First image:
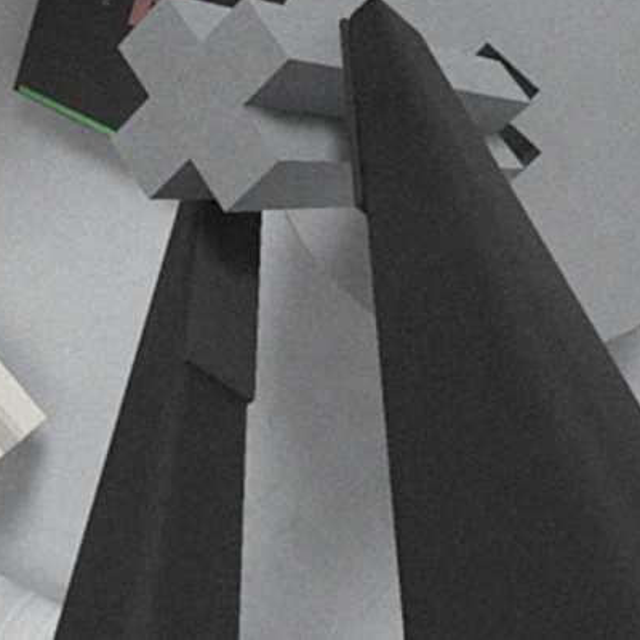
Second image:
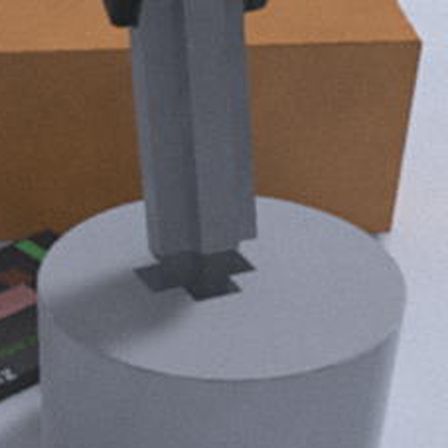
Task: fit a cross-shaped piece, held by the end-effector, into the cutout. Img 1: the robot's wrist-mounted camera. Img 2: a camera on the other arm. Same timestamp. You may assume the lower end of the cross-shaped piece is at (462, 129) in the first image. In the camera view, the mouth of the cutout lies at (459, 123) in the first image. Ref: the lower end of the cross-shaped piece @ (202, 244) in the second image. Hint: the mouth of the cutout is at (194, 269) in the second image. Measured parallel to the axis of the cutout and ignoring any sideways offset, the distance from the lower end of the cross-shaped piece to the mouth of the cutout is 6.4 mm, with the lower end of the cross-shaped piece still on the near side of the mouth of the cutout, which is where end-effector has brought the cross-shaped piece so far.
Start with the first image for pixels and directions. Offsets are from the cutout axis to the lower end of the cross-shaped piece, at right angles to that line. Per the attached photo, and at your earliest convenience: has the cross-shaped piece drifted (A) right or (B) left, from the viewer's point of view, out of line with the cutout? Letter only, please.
A
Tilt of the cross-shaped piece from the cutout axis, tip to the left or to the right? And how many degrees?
14 deg right
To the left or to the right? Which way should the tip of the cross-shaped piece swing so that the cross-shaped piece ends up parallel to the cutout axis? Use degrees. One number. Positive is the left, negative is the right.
14
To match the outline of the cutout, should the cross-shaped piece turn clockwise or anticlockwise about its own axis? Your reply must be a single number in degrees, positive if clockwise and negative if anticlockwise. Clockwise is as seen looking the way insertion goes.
-5
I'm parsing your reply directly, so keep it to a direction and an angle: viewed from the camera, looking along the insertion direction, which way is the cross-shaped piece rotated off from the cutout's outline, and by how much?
clockwise 5°
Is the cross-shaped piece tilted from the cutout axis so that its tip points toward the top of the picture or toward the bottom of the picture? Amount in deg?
14 deg down
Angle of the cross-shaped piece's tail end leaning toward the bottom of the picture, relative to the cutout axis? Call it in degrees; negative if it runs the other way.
-14
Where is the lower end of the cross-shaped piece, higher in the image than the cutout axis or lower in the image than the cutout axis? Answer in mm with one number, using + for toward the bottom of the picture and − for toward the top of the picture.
-1
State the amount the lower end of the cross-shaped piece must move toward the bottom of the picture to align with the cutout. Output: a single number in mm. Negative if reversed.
1
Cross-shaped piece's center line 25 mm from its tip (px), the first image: (391, 121)
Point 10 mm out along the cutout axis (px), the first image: (448, 137)
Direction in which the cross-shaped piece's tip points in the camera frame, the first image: [0.51, -0.02, 0.86]
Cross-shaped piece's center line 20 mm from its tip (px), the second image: (195, 151)
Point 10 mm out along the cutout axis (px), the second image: (196, 229)
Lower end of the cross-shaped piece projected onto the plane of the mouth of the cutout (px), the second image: (201, 270)
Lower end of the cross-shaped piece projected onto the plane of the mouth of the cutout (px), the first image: (468, 121)
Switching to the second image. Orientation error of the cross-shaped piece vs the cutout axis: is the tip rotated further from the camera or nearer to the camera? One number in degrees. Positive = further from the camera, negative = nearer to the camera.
-18
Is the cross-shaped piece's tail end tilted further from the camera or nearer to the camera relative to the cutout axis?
Further
